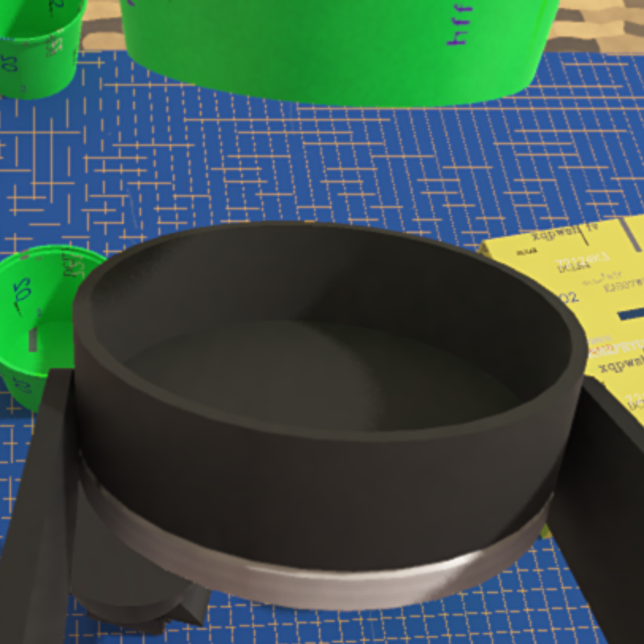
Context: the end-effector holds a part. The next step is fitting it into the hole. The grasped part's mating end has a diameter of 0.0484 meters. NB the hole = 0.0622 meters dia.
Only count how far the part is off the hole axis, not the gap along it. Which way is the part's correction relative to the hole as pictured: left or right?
Right

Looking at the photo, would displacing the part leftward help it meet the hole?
No

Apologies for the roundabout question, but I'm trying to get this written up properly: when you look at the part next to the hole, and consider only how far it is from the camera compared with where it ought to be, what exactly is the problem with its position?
It's too far from the camera
